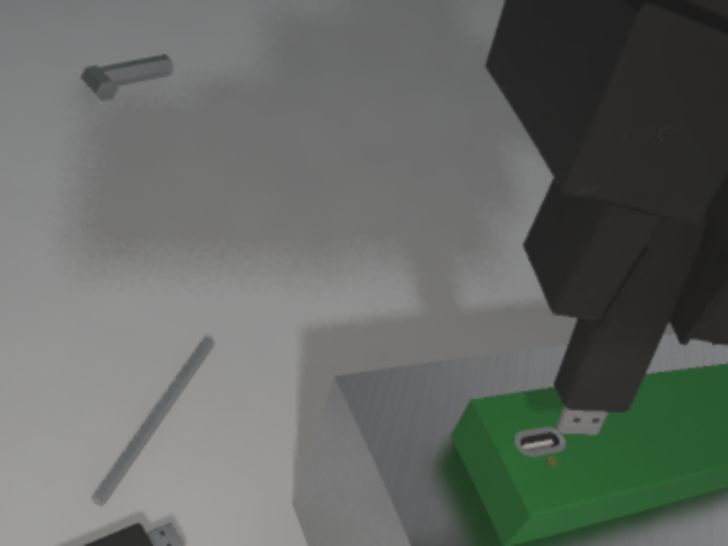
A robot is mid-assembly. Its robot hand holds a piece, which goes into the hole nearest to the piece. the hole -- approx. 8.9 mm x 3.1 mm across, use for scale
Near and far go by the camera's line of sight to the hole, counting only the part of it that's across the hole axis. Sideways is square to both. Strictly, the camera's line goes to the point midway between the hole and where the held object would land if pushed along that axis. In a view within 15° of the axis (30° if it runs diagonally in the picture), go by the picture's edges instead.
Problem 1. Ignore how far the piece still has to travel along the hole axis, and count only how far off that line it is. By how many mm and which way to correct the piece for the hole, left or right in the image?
3.9 mm left

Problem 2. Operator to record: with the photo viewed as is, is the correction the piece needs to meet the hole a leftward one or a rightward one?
Leftward

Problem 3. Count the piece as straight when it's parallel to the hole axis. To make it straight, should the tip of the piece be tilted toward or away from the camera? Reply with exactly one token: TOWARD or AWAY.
AWAY

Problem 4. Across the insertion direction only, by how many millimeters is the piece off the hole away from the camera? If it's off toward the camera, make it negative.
-2.2 mm

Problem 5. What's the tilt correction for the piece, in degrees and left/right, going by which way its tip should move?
10.2° left

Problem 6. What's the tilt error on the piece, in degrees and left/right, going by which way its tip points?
10.2° right

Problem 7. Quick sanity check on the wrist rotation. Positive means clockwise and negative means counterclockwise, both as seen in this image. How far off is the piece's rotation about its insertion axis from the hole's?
14.6°

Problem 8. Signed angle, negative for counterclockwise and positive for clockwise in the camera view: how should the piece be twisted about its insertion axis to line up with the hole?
-14.6°
